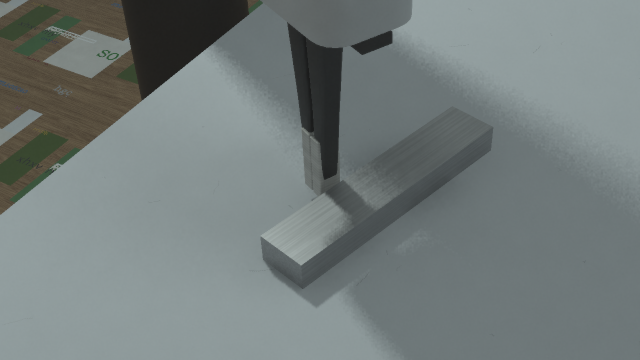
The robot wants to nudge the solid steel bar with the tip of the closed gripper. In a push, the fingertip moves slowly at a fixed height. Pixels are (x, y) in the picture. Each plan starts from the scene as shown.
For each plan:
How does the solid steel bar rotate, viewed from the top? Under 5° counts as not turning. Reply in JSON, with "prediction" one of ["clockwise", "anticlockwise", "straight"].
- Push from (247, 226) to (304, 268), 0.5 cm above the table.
{"prediction": "anticlockwise"}
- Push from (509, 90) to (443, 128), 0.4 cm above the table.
{"prediction": "straight"}
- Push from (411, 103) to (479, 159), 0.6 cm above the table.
{"prediction": "clockwise"}
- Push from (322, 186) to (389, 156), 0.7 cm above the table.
{"prediction": "straight"}
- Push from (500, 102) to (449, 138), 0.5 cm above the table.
{"prediction": "straight"}
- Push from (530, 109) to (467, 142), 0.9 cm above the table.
{"prediction": "straight"}
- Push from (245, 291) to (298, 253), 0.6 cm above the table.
{"prediction": "straight"}
